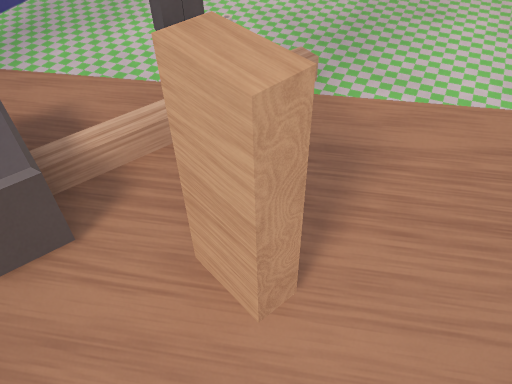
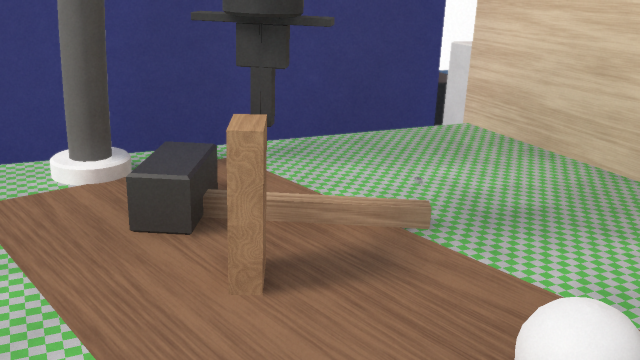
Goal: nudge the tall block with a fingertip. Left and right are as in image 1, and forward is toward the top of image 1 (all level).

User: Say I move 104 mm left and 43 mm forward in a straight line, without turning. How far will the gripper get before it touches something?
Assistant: All the way
